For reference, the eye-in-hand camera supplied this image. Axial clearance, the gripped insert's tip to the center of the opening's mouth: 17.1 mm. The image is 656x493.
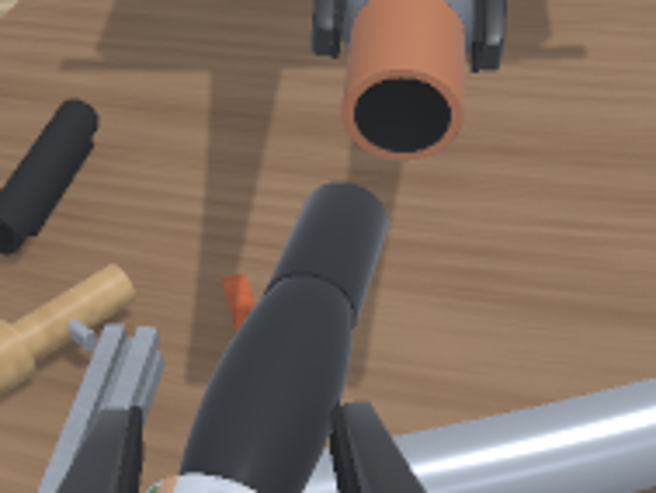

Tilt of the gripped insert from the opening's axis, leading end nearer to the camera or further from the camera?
further
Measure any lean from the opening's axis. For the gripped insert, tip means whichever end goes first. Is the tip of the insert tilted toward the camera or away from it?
away
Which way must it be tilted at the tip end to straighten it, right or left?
left
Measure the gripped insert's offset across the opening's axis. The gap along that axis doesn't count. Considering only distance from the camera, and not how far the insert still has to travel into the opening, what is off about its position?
It is too far from the camera
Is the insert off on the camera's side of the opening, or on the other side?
the other side
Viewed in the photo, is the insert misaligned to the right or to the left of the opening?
Left
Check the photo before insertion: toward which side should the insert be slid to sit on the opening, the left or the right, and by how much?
The right, 6.4 mm
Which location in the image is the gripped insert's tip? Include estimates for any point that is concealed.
[345, 216]
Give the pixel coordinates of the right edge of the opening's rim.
[449, 119]
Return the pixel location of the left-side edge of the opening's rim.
[355, 112]
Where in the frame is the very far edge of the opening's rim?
[398, 151]
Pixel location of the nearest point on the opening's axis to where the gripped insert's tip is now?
[396, 197]
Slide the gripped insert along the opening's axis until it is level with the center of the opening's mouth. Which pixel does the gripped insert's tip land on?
[355, 135]
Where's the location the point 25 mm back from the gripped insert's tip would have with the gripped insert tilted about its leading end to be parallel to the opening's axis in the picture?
[328, 357]
